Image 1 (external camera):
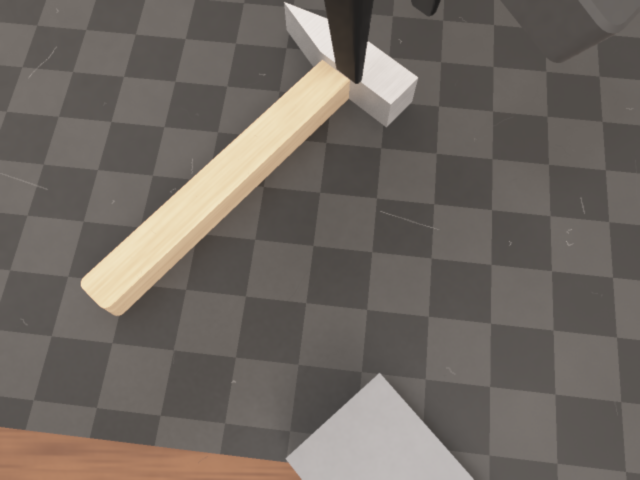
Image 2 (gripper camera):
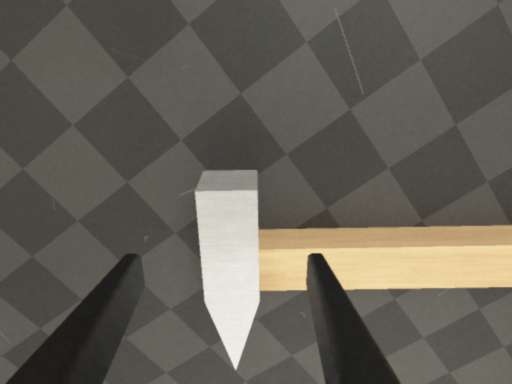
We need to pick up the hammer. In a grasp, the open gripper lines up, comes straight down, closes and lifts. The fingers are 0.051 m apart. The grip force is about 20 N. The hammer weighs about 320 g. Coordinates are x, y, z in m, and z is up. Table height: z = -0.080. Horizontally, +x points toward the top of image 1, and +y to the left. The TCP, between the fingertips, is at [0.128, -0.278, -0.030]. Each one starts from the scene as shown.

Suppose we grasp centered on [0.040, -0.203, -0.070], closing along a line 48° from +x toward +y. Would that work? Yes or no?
No

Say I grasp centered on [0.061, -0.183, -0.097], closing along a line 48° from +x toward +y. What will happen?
A finger hits the table on the way in.

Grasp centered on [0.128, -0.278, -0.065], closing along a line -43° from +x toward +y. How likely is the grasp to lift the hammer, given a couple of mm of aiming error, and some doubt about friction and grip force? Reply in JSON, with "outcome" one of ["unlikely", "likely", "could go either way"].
{"outcome": "likely"}

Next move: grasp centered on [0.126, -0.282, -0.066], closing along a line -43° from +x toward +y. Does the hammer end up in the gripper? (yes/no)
yes

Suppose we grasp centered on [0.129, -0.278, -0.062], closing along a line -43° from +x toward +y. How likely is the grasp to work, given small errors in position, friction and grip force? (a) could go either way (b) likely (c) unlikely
b
